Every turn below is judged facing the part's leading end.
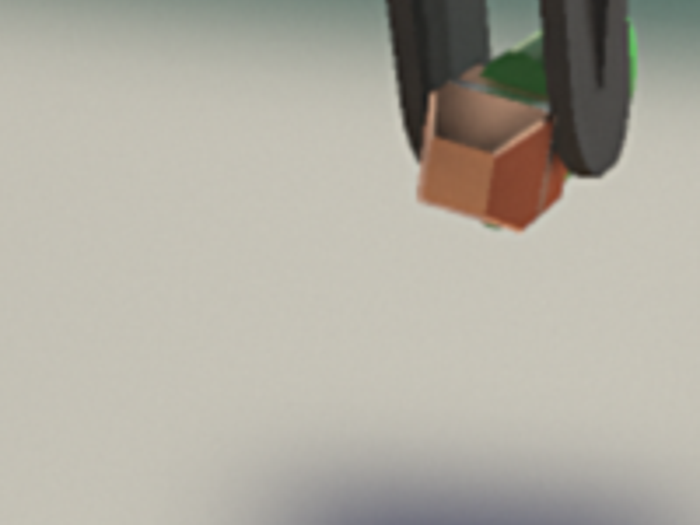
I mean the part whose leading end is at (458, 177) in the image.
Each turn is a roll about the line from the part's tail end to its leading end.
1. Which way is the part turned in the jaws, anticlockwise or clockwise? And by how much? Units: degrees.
Clockwise, 15 degrees
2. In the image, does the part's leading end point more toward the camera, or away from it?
Toward
